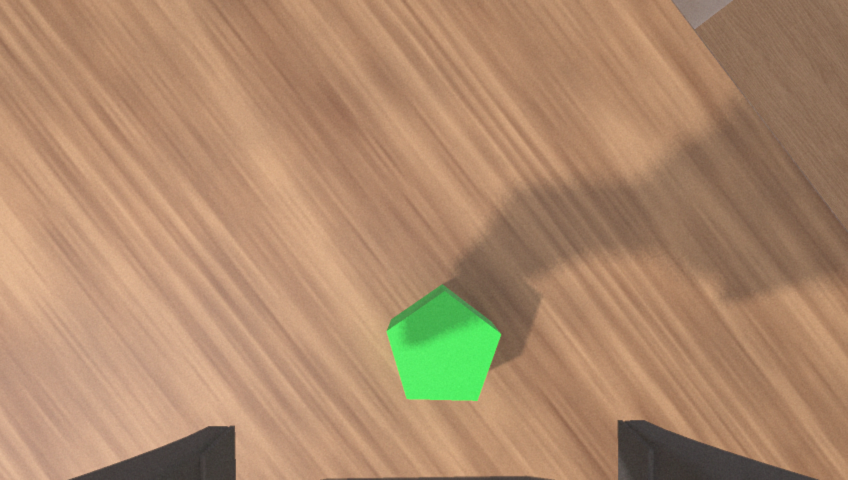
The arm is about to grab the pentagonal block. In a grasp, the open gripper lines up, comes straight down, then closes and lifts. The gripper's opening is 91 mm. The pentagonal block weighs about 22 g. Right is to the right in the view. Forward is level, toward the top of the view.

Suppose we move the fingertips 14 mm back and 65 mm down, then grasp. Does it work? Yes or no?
No
